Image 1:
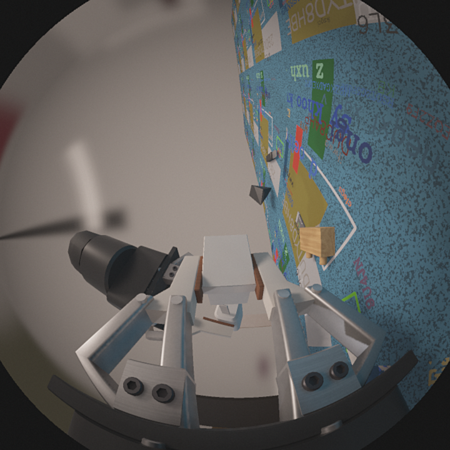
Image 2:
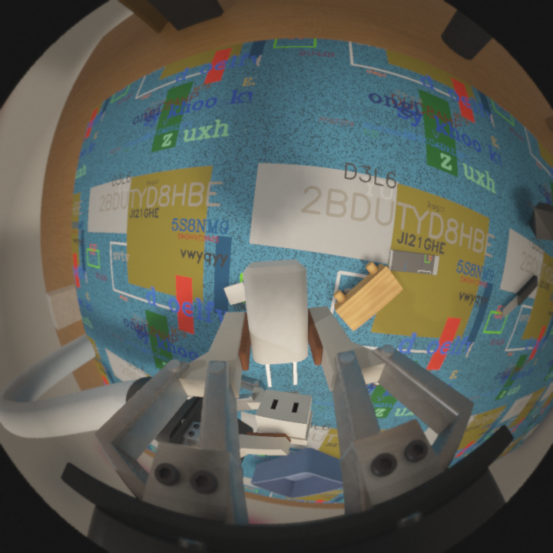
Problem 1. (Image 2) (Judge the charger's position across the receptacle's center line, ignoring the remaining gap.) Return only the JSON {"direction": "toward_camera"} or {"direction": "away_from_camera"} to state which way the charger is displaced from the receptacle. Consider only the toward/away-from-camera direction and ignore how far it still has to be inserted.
{"direction": "toward_camera"}
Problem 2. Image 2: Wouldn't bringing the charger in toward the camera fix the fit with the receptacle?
No
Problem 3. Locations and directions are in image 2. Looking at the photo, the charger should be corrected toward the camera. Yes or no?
No
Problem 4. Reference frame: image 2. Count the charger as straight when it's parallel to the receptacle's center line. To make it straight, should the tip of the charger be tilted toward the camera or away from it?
The tip should be tilted 6.0° away from the camera.
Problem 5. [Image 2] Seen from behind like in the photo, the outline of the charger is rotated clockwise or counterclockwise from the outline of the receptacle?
counterclockwise
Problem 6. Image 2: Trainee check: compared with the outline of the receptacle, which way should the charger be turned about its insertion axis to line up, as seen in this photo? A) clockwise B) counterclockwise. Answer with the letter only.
A
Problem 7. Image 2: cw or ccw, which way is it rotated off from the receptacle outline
ccw
